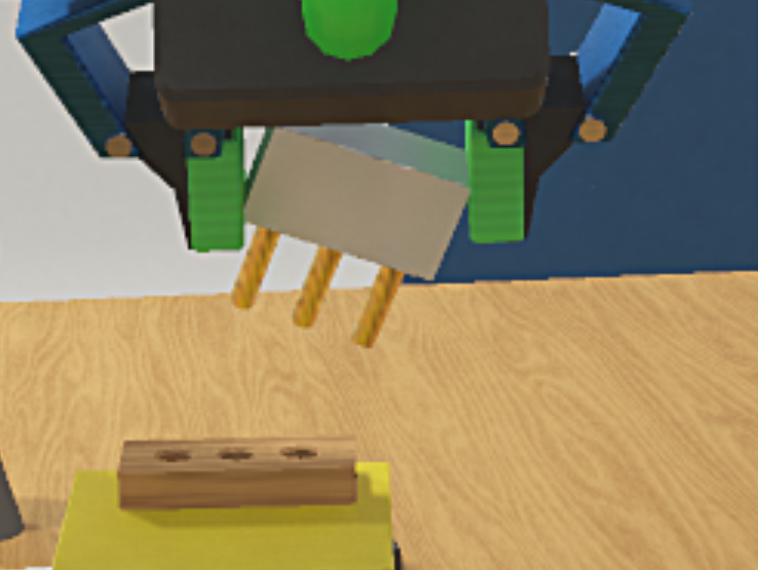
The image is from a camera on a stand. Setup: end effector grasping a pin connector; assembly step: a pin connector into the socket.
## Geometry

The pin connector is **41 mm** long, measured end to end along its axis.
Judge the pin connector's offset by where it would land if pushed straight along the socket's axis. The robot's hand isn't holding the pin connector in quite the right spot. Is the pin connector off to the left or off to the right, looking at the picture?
It's off to the right.
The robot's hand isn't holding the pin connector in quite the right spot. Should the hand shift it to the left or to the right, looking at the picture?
It should shift it to the left.
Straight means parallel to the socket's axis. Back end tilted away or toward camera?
toward
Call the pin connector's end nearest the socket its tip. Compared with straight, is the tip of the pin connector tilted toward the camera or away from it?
The tip is tilted 19° away from the camera.
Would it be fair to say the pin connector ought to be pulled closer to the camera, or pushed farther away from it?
pushed
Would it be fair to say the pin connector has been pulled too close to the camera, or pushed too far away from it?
pulled
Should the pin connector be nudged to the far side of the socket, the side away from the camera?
Yes
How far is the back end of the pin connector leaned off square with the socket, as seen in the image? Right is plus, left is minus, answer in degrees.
20°
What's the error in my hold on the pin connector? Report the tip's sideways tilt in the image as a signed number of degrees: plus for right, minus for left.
-20°
